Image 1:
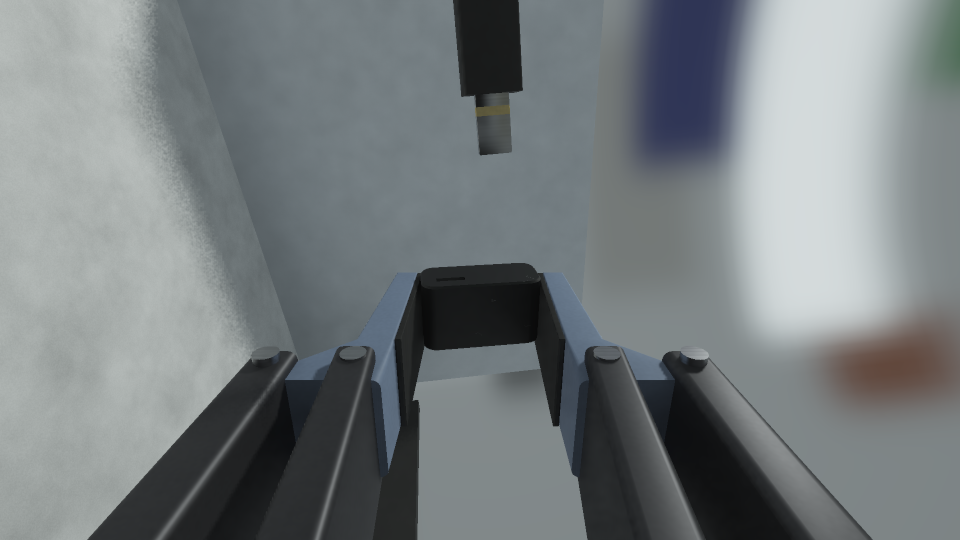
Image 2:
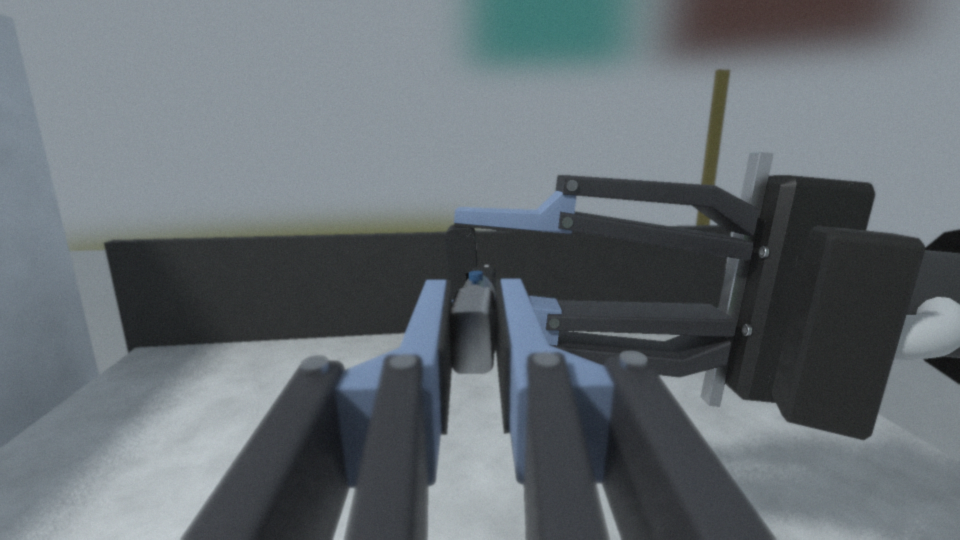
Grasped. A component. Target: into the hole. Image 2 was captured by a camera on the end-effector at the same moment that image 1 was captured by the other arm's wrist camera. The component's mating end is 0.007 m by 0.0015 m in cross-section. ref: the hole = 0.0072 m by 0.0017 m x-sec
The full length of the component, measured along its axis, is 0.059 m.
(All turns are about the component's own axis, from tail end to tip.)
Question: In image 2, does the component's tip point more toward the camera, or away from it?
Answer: Away
